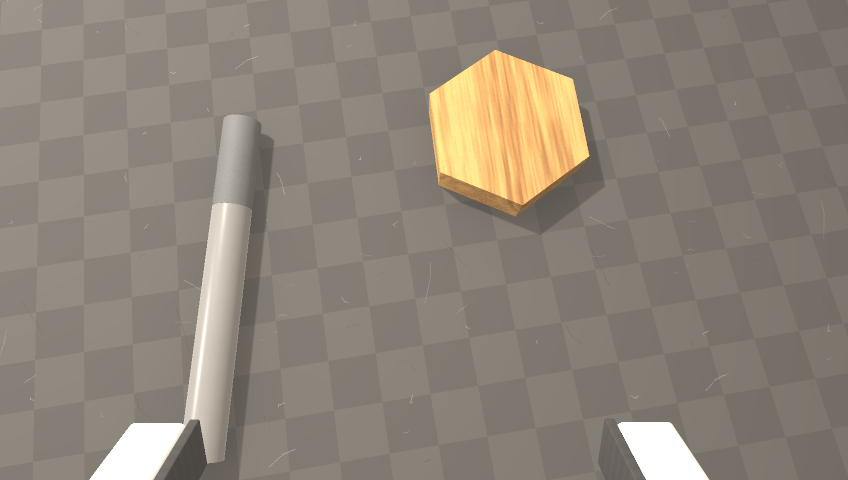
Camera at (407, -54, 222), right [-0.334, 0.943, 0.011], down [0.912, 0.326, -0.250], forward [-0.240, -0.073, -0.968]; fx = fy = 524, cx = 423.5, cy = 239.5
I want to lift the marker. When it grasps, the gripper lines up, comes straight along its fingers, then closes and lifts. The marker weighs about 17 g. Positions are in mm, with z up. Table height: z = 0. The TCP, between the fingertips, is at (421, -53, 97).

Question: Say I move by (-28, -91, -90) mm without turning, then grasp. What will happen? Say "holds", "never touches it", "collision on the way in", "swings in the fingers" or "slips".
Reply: holds

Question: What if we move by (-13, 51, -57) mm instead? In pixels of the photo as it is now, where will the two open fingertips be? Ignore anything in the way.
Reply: (430, 436) and (701, 435)
